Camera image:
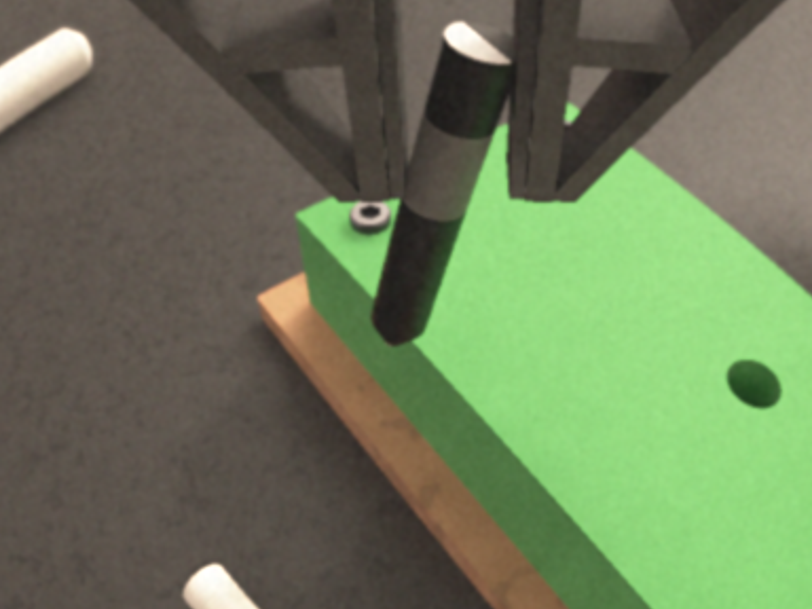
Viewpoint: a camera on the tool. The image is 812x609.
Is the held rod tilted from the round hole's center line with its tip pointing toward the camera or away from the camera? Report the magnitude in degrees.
Toward, 4 degrees
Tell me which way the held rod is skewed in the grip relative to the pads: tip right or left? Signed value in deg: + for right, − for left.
-14
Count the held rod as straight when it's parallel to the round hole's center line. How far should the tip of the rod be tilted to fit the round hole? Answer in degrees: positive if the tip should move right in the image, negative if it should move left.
+11°
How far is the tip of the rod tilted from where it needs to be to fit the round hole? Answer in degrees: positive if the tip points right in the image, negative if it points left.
-11°
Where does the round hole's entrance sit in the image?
(754, 383)
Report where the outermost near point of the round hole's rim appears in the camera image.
(751, 407)
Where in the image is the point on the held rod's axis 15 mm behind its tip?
(430, 213)
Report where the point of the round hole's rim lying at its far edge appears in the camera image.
(756, 360)
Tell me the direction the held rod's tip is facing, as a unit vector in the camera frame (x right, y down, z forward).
[-0.24, 0.48, 0.84]
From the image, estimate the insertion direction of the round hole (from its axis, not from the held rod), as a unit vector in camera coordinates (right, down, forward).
[-0.05, 0.48, 0.87]
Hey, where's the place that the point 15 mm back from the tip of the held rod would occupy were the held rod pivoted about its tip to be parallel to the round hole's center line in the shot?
(389, 211)
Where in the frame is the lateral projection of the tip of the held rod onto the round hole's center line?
(755, 381)
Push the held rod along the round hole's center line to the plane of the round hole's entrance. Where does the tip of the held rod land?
(392, 342)
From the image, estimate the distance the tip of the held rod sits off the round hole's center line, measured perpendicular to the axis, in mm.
32.8 mm
